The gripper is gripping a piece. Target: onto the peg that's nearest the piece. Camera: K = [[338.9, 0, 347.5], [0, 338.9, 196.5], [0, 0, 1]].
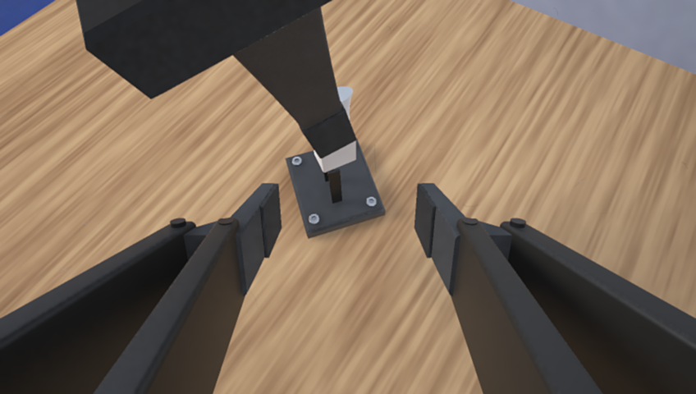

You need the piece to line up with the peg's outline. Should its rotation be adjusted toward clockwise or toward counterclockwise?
It should be adjusted toward clockwise.

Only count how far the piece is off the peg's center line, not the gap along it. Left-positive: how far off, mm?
-1.4 mm
